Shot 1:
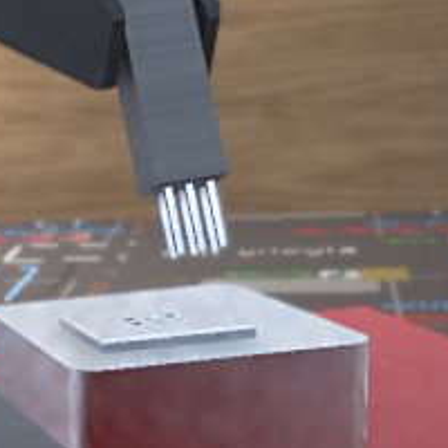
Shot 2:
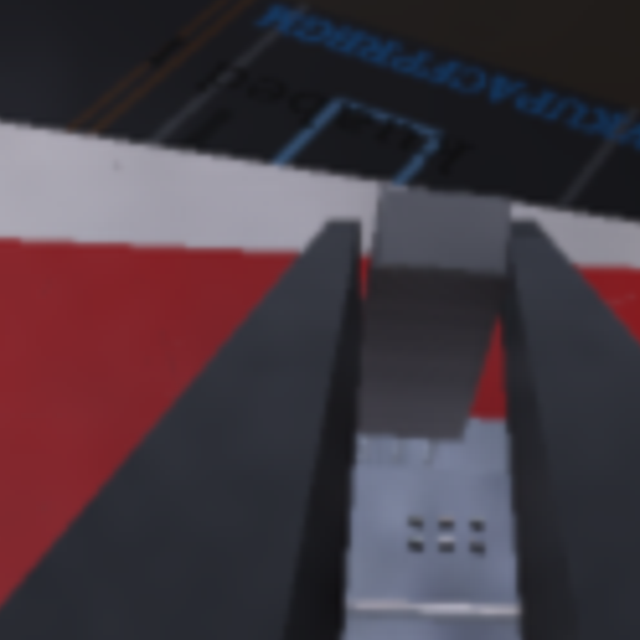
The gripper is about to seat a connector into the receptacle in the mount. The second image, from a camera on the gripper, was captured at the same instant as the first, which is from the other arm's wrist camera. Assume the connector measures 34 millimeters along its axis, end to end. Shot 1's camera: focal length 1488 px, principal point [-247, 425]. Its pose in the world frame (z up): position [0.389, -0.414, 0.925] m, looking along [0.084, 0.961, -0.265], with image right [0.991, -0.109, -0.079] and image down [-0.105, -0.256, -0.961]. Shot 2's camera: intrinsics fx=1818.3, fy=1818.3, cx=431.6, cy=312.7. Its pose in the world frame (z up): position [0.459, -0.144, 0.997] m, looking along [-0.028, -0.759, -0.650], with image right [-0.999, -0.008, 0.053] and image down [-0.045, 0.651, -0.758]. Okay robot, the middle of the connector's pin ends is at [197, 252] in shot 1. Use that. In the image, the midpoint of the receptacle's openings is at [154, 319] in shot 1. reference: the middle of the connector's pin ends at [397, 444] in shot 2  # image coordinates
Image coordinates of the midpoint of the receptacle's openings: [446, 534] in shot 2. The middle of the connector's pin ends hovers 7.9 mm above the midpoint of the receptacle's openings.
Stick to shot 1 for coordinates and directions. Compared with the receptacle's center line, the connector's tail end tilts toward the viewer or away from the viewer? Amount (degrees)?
Away, 19 deg
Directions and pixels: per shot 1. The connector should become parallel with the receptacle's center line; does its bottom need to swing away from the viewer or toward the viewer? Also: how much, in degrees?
Away, 19 deg
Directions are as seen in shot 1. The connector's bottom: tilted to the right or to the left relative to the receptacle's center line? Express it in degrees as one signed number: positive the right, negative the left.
11
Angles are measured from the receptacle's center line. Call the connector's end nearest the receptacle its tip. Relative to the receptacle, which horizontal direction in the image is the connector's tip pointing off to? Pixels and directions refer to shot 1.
Right
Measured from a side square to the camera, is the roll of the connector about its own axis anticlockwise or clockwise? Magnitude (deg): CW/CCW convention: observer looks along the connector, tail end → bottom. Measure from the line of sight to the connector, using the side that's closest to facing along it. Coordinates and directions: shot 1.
Anticlockwise, 22 deg
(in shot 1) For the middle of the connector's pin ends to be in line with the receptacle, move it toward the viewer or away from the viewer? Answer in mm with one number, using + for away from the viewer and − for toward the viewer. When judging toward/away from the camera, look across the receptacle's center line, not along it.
0
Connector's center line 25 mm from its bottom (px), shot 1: [154, 47]
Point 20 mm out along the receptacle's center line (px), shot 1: [152, 149]
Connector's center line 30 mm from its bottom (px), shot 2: [438, 259]
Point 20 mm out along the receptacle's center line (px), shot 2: [462, 353]
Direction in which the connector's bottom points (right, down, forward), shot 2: [-0.11, 0.47, 0.88]
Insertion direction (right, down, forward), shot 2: [-0.05, 0.76, 0.65]
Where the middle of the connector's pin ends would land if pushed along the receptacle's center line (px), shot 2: [393, 512]
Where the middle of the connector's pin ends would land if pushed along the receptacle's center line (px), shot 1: [197, 319]
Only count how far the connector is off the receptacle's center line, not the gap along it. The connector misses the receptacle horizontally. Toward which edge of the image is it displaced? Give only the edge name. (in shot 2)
left
